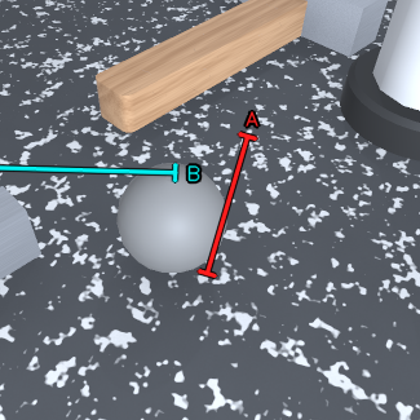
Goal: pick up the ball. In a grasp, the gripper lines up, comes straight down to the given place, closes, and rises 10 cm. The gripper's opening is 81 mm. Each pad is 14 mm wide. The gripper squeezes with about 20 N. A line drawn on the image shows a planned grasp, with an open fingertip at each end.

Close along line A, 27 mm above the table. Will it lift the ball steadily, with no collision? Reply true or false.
false
